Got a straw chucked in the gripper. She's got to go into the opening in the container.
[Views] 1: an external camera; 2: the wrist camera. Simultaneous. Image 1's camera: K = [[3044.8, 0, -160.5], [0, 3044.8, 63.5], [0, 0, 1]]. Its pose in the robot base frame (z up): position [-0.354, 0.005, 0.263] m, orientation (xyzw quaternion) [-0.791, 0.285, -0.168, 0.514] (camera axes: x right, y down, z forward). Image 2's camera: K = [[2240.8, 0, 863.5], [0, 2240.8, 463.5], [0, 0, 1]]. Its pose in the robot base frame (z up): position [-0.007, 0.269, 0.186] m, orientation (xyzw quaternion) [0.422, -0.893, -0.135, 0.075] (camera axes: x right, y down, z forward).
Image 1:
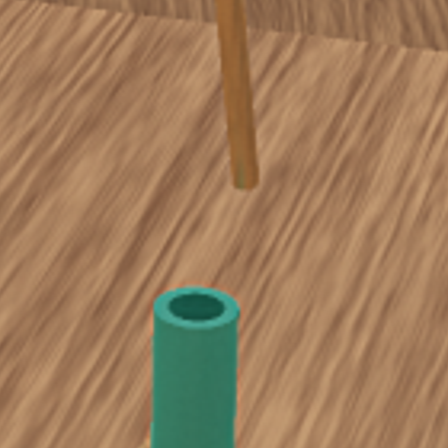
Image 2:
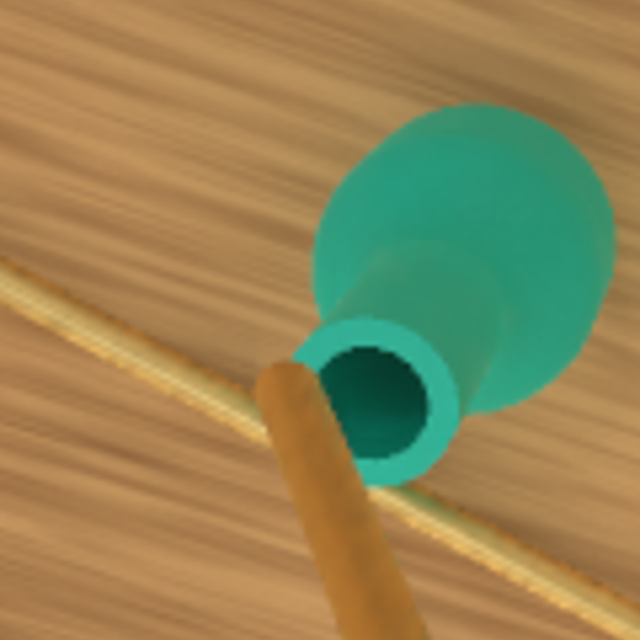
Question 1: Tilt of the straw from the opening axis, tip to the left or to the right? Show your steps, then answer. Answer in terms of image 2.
Tip at (287, 390)
30 mm back along its center line: (360, 573)
If it were straight, that would be at (174, 527)
The difference has a component of 172.0 px to the right
At about 16.57 px/mm, that's 172.0 / 16.57 = 10.4 mm
Its back end leans asin(10.4 / 30) = 20° that way, so its tip points to the left
So: left

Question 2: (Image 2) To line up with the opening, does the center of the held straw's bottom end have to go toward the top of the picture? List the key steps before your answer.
Tip at (287, 390), opening at (369, 403)
Gap along the axis ≈ 23.9 mm
Pushed straight in, it lands at (352, 311)
Its miss has a component of 92.4 px toward the top of the picture
Scale that way ≈ 11.63 px/mm
Offset = 92.4 / 11.63 = 7.9 mm
So: no

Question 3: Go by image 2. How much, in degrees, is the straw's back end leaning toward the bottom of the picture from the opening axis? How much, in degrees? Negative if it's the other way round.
7
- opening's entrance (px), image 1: (196, 307)
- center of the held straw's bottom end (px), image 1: (245, 180)
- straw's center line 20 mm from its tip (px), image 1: (238, 99)
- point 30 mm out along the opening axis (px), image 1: (200, 151)
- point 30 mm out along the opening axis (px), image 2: (289, 521)
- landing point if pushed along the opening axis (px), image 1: (241, 303)

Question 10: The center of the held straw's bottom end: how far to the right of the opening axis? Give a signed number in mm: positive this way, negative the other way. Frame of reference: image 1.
7.8

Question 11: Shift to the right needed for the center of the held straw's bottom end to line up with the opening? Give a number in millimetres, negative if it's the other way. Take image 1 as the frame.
-7.8
